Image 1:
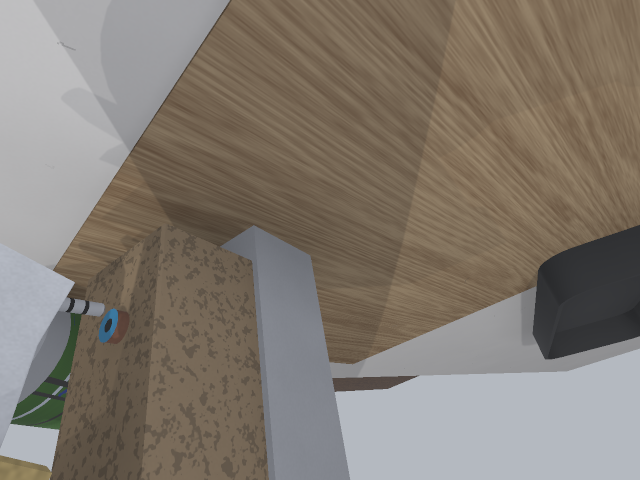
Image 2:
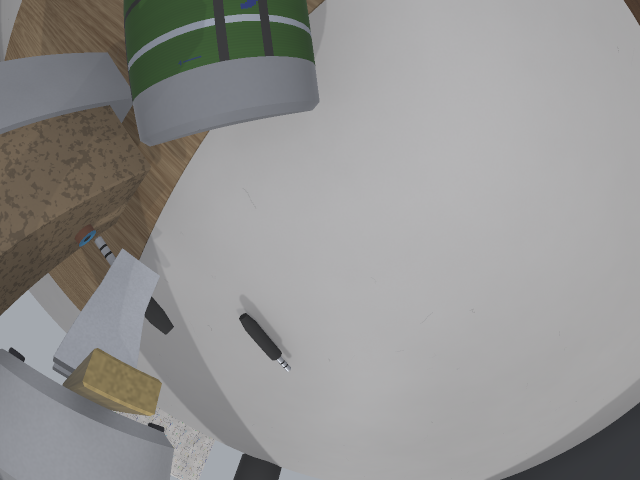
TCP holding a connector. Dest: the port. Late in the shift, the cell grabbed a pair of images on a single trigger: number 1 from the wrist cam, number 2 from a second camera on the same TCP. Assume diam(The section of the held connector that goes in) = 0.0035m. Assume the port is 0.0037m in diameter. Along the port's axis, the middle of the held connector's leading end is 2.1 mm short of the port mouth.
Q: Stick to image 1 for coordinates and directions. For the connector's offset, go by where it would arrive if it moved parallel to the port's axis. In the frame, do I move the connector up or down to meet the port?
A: down

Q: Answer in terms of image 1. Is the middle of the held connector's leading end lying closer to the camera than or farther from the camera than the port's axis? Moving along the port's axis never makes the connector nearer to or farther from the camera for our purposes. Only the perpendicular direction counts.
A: farther

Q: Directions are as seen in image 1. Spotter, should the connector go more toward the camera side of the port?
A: Yes
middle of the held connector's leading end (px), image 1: [102, 310]
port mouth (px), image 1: [108, 325]
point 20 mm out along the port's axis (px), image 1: [19, 309]
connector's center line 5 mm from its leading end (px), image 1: [82, 307]
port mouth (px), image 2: [87, 238]
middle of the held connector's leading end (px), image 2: [97, 238]
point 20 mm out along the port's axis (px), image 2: [118, 279]
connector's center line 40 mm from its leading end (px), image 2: [159, 319]
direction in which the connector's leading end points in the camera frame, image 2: [-0.57, -0.77, -0.26]
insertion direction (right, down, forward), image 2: [-0.58, -0.75, -0.32]
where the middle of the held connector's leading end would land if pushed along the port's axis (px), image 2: [94, 234]
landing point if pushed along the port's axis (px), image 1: [110, 311]
